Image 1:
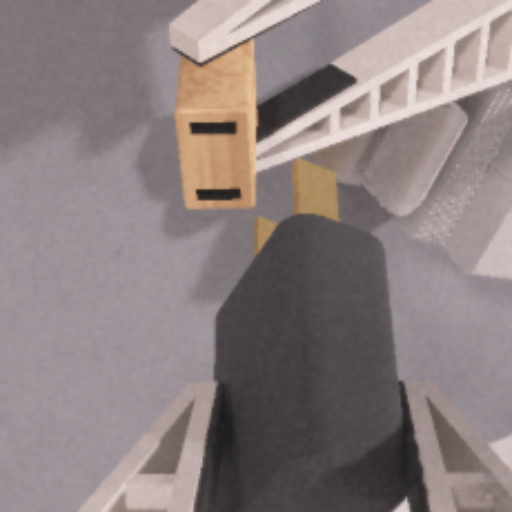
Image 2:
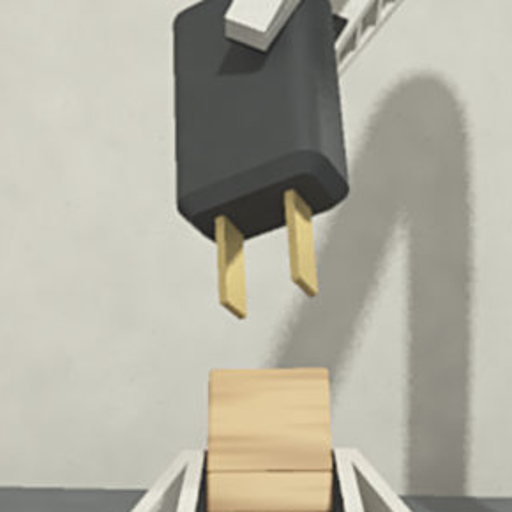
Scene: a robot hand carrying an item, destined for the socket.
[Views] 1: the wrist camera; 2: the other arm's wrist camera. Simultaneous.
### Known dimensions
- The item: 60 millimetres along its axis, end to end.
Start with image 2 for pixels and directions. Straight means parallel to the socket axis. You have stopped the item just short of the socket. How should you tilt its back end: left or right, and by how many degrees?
Right, 2.5°
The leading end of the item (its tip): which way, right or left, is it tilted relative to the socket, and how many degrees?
Right, 2.5°
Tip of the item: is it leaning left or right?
Right.
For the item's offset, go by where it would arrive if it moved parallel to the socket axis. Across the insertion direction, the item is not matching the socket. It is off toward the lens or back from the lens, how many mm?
Toward the lens, 11.9 mm.
